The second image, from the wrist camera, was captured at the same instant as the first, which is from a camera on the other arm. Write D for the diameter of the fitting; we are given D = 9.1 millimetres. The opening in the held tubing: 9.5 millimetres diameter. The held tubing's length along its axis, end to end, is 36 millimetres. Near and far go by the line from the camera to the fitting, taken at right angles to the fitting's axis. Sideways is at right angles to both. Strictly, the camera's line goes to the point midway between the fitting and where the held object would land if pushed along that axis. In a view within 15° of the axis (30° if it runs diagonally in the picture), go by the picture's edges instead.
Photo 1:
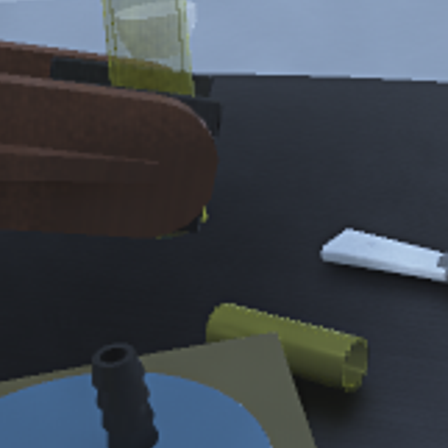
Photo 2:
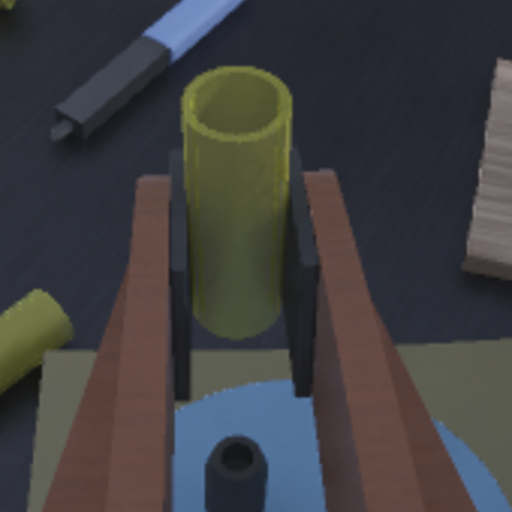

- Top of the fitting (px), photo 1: (113, 355)
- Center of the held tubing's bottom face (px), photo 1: (168, 222)
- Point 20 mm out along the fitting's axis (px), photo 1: (90, 241)
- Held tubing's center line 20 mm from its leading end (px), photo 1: (153, 95)
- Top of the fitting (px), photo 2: (237, 457)
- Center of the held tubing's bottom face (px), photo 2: (236, 302)
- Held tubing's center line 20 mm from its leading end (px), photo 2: (236, 202)
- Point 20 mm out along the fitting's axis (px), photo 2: (240, 386)
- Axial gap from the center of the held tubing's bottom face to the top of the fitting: 20.8 mm
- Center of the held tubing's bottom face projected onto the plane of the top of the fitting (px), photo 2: (234, 382)
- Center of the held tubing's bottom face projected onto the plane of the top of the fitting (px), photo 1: (187, 340)

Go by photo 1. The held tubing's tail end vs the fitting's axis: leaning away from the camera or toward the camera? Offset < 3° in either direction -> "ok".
ok

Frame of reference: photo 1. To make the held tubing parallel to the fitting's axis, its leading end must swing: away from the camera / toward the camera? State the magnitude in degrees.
Away, 0.5°

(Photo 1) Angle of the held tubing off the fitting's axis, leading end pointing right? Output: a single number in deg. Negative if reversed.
-0.9

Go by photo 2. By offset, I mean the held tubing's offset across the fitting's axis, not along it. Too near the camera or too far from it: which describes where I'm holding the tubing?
Too far from it.

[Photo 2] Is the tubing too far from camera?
Yes
